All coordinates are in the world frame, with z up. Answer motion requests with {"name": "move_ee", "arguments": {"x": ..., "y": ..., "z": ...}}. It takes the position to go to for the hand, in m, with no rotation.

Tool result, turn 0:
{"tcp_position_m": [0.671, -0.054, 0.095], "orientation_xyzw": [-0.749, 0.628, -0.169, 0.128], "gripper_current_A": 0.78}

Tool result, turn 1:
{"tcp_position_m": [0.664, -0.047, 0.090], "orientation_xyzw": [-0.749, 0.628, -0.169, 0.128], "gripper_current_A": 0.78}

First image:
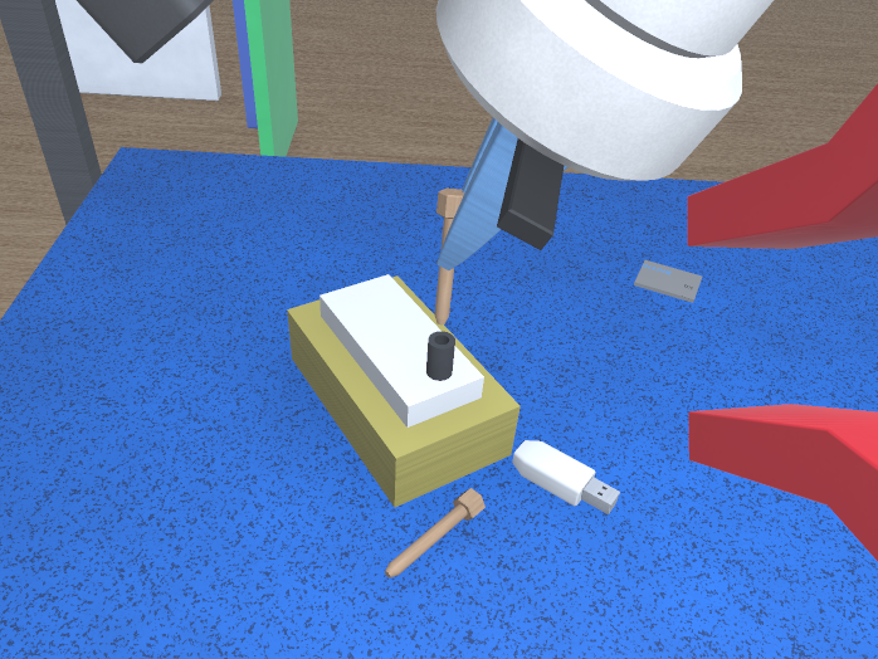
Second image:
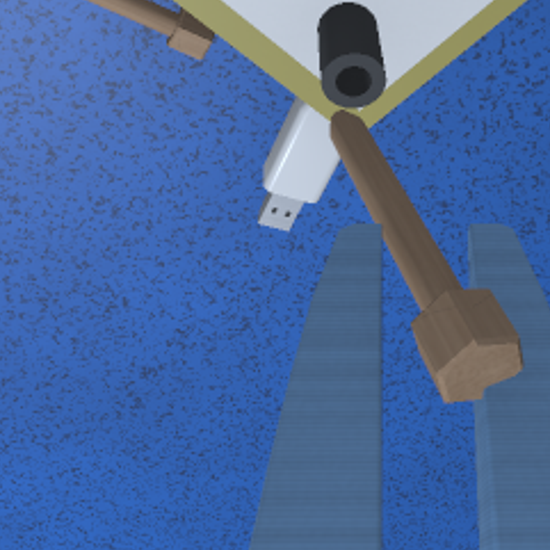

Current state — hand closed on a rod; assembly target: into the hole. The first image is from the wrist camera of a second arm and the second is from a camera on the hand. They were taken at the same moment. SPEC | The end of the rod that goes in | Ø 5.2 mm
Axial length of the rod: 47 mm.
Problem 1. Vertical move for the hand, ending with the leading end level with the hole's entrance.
{"name": "move_ee", "arguments": {"x": 0.664, "y": -0.047, "z": 0.080}}
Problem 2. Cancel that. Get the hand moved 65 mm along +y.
{"name": "move_ee", "arguments": {"x": 0.664, "y": 0.018, "z": 0.090}}
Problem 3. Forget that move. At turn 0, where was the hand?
[0.671, -0.054, 0.095]
